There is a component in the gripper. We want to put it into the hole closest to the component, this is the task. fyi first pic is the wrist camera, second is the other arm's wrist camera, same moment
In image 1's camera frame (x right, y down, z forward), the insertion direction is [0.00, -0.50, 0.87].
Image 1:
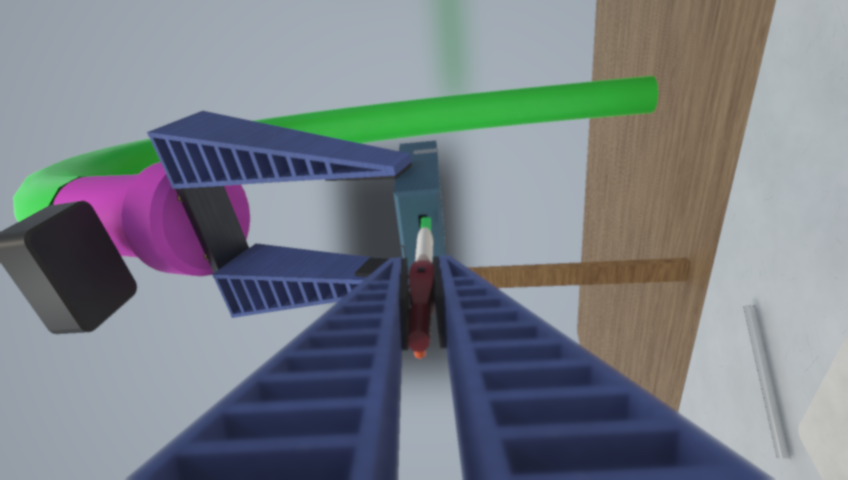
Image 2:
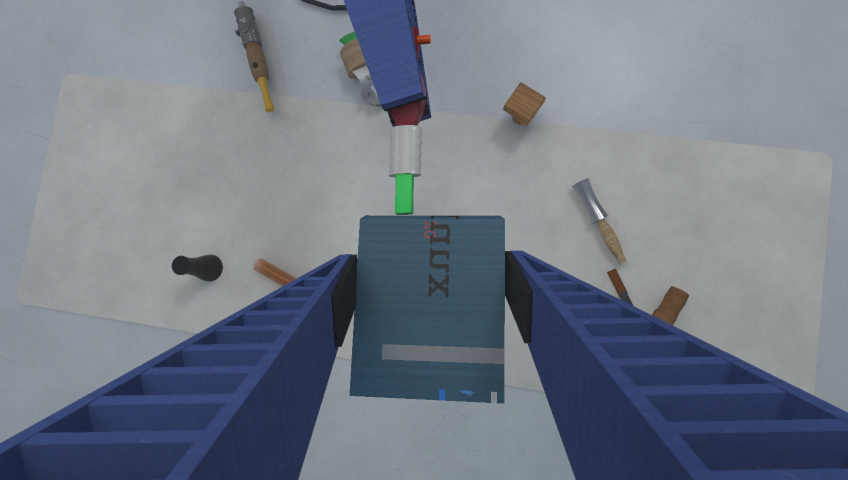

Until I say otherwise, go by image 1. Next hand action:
Tilt the component's back end 2 deg right, pivoting on its tip. Roll it 3 deg counterclockwise, as seen from its back end. Shift the component 1.2 mm left. Then guide it straight in.
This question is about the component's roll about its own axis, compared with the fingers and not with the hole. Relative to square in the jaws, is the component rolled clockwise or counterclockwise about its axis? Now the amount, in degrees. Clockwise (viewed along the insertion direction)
0 deg
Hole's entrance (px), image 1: (423, 221)
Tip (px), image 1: (426, 224)
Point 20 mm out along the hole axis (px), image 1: (423, 249)
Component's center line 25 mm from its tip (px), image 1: (424, 259)
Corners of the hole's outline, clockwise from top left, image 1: (417, 214), (427, 214), (428, 228), (419, 228)
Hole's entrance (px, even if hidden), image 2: (403, 221)
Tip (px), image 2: (404, 213)
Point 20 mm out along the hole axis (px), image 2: (406, 162)
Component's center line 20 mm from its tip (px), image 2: (405, 155)
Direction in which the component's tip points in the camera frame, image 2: [-0.02, 0.99, -0.16]
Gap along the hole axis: 2.9 mm
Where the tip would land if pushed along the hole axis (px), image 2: (403, 222)
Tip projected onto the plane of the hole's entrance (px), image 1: (426, 220)
